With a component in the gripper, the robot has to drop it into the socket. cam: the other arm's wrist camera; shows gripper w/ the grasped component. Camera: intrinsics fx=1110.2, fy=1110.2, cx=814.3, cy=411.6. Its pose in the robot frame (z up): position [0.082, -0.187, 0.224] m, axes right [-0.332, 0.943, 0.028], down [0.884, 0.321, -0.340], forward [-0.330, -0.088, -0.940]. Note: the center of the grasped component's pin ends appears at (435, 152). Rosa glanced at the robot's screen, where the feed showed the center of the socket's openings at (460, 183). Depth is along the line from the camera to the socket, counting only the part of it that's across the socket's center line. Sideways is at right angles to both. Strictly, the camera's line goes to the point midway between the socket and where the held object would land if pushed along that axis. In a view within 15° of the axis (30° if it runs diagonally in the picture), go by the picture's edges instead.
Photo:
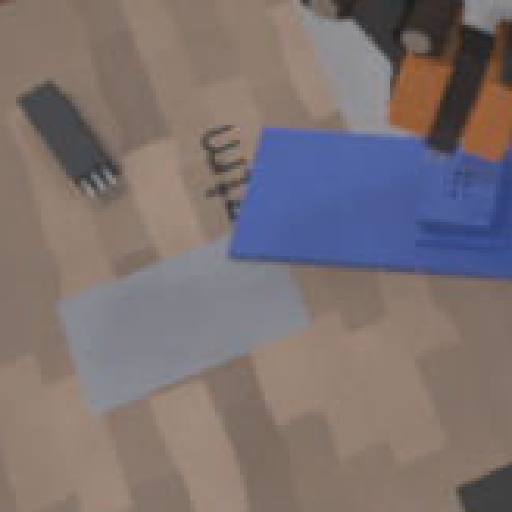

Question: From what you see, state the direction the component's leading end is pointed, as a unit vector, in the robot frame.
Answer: [0.30, -0.38, -0.87]

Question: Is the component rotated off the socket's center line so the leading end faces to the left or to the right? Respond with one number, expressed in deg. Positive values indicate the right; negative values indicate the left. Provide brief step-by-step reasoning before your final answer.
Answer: Leading end at (435, 152)
30 mm back along its center line: (471, 54)
If it were straight, that would be at (387, 60)
The difference has a component of 79.0 px to the right
At about 5.5 px/mm, that's 79.0 / 5.5 = 14.4 mm
Its tail end leans asin(14.4 / 30) = 29° that way, so its leading end points to the left
=> -29

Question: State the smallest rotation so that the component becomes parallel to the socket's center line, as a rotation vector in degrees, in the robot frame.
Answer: [23, 18, 0]

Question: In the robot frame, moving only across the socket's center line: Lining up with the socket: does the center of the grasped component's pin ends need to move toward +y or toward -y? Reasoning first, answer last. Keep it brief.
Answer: Move to the right ≈ 1.6 mm, along [-0.75, 0.66, 0.00]
Move further from the camera ≈ -1.3 mm, along [-0.66, -0.75, 0.00]
y: 1.6 × 0.66 + -1.3 × -0.75 = 2.0 mm
=> +y

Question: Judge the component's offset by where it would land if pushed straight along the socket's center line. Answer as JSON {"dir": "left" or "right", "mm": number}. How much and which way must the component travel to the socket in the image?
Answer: {"dir": "right", "mm": 1.6}

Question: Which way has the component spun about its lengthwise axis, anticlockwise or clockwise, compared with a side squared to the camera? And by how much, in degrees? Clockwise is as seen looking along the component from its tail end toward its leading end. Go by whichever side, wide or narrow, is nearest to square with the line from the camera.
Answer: Unclear from this view: somewhere between 23° clockwise and 9° anticlockwise. A closer look or another angle would help.

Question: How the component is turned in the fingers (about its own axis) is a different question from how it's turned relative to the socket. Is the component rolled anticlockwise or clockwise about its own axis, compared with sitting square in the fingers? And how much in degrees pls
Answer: Hard to tell from this view: somewhere between 21° clockwise and 11° anticlockwise. A closer look or another angle would help.

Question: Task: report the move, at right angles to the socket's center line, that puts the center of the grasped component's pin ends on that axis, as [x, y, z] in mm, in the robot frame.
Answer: [-0.3, 2.1, 0.0]

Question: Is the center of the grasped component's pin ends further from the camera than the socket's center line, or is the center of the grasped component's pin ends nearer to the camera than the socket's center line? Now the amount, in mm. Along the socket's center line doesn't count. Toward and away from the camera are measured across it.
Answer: further, 1.3 mm

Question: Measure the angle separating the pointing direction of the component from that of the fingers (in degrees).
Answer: 0°

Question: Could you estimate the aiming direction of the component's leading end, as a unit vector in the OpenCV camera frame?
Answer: [-0.49, 0.44, 0.76]

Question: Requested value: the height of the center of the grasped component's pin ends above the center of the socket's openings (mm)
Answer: 11.4 mm

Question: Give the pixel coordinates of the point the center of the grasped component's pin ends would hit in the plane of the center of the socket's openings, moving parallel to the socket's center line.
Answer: (451, 182)
